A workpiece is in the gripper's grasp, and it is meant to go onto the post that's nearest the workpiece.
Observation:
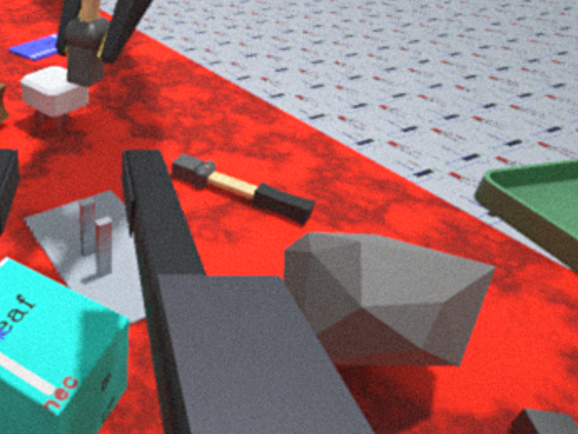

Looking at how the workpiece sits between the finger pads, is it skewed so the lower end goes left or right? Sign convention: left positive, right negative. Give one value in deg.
+5

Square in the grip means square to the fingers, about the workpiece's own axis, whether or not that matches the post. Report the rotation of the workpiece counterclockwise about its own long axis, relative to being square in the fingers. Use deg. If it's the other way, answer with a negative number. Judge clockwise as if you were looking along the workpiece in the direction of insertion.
0

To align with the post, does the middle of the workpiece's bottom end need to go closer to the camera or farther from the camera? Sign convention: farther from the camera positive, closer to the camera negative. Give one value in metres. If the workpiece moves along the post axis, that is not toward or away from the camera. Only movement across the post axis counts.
+0.0020

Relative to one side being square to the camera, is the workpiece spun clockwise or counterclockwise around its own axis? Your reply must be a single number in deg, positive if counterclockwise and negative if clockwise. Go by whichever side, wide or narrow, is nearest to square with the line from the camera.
-24

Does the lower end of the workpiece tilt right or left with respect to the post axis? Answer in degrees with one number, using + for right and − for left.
-6

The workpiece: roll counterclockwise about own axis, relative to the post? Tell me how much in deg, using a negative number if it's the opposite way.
+37

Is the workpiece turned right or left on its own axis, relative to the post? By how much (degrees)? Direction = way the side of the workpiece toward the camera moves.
37 degrees right

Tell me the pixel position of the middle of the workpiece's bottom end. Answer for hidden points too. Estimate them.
[84, 80]

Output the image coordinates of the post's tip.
[86, 201]

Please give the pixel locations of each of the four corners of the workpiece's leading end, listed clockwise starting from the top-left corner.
[65, 82], [80, 72], [103, 77], [89, 88]

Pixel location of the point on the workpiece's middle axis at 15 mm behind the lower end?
[87, 45]

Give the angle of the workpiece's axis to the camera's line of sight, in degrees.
68

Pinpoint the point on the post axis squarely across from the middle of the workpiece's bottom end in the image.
[82, 78]

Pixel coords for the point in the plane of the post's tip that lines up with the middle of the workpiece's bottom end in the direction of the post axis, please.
[88, 204]

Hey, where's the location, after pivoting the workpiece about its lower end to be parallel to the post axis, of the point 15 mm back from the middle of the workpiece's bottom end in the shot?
[83, 45]

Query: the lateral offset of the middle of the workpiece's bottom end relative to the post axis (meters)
0.0022
